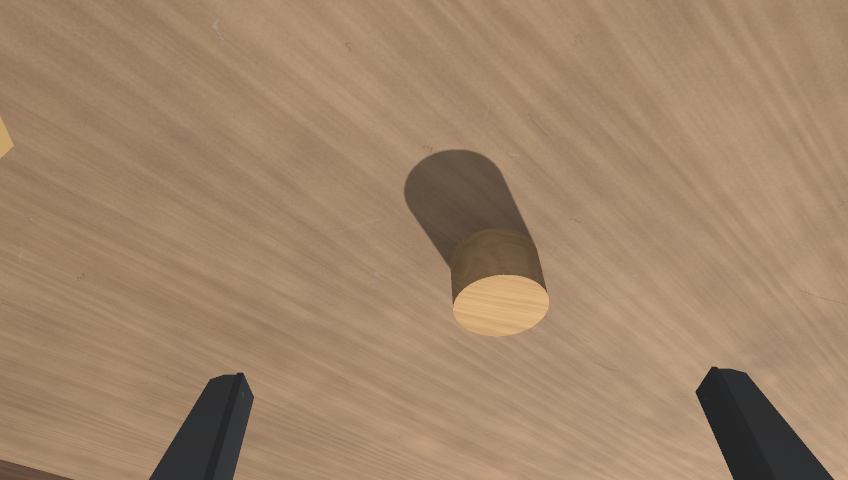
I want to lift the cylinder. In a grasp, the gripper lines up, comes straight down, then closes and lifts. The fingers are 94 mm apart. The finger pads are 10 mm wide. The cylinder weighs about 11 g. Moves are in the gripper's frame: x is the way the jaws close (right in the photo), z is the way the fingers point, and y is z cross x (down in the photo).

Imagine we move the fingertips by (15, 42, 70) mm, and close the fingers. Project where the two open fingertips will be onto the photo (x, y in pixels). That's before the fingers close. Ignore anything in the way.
(365, 277) and (624, 273)

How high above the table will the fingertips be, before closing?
8 mm

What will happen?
It's held firmly, and lifts cleanly.
